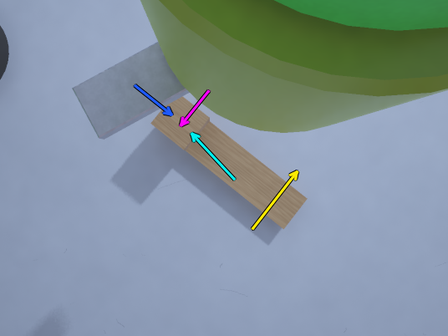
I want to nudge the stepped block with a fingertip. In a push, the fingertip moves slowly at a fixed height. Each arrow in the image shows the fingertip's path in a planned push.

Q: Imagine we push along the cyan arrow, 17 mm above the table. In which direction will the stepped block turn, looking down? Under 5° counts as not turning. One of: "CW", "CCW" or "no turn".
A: no turn
